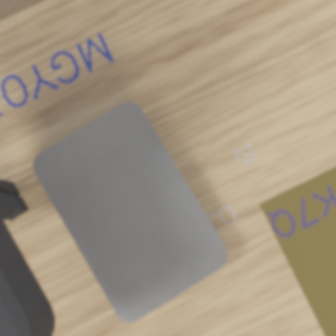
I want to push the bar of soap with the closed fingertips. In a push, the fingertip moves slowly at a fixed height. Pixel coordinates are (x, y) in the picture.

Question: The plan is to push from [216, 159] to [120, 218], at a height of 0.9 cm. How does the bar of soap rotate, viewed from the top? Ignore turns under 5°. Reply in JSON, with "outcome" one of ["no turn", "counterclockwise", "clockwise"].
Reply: {"outcome": "no turn"}
